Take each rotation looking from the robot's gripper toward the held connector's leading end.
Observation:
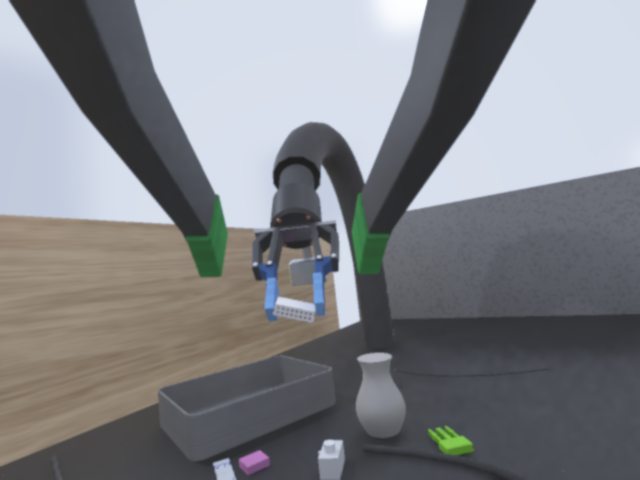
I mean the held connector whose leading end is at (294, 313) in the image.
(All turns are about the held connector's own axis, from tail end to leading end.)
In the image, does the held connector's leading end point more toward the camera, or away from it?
Toward

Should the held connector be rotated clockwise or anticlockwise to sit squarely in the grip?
Clockwise
